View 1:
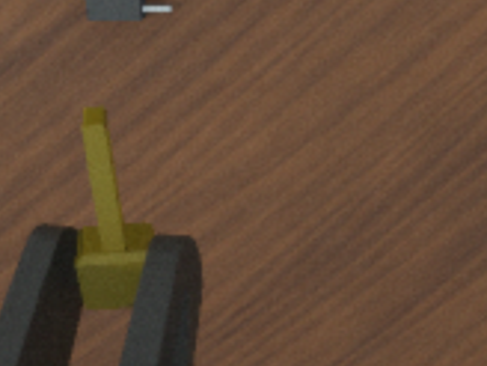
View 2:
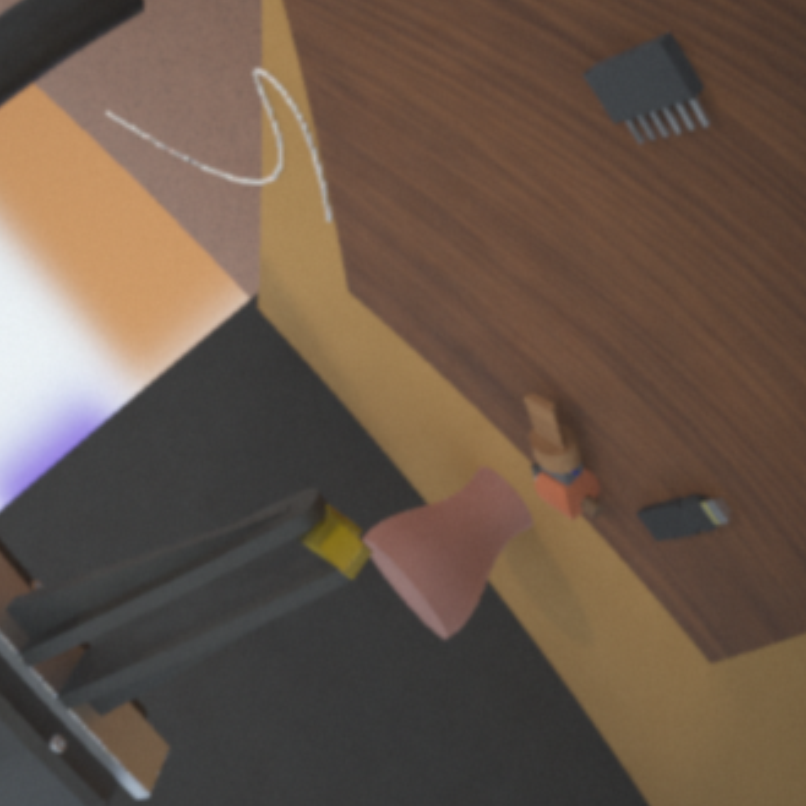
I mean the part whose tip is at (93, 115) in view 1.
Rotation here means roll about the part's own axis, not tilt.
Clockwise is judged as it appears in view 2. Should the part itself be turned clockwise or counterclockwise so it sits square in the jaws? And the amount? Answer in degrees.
18° clockwise

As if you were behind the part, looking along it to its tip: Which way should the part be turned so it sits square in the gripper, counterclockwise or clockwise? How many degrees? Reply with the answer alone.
18° counterclockwise

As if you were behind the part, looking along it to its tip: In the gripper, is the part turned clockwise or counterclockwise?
Clockwise
